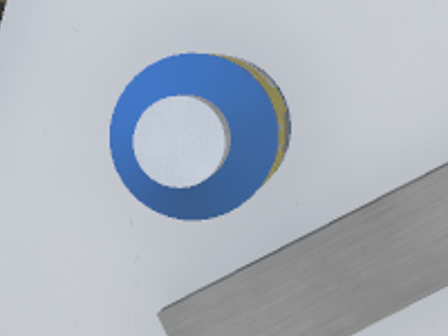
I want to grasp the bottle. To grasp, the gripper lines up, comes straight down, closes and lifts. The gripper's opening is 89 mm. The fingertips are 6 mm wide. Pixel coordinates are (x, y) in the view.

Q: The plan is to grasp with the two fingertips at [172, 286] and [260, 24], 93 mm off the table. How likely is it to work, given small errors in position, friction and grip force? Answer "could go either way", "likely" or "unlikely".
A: could go either way
